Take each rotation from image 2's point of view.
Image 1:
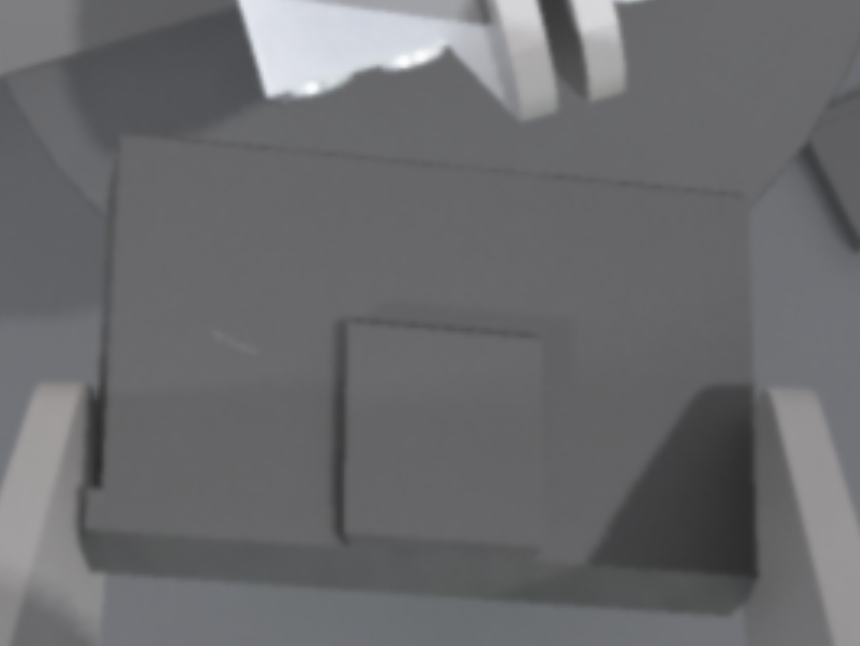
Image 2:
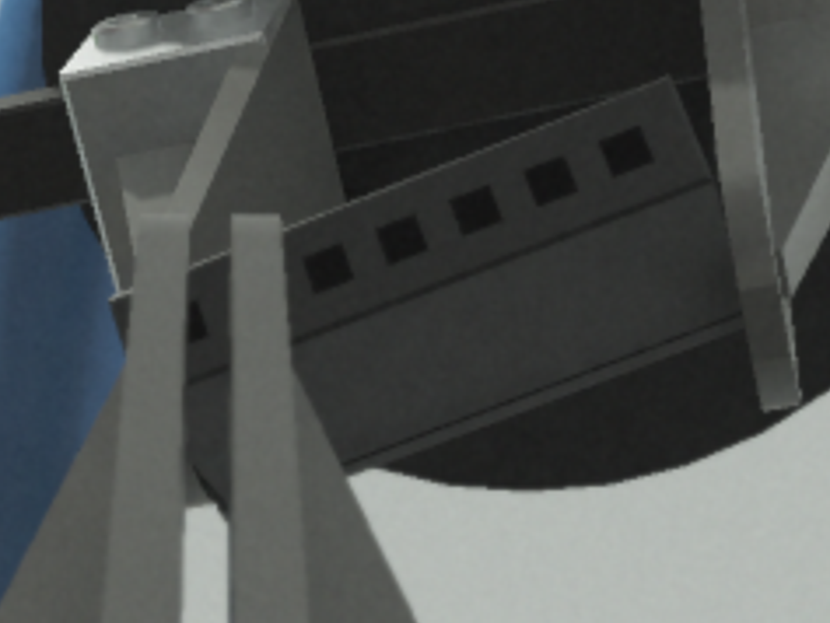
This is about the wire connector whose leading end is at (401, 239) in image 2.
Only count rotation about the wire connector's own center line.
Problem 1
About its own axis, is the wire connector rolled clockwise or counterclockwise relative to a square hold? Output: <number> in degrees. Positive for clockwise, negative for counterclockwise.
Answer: -12
